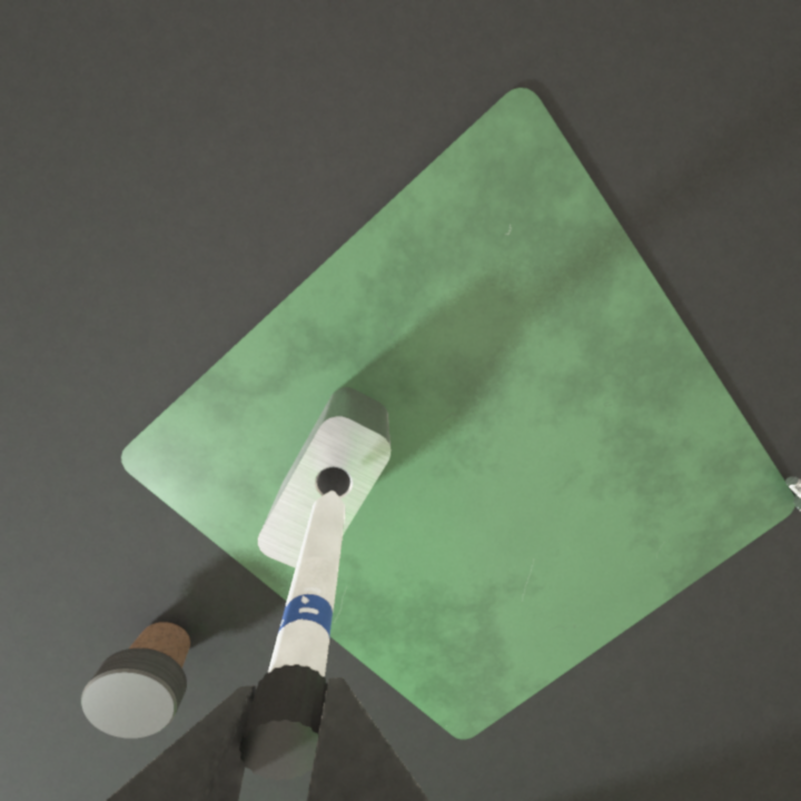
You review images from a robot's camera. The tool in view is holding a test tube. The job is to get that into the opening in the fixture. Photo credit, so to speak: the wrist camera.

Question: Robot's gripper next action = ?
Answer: It's lined up and straight, so push it straight in.
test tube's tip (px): (332, 494)
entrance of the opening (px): (333, 483)
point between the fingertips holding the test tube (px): (293, 689)
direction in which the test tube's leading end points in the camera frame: [-0.08, -0.27, 0.96]
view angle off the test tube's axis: 30.2 deg
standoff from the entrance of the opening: 7.3 mm
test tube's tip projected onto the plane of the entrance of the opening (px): (334, 484)
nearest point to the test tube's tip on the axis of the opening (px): (331, 493)
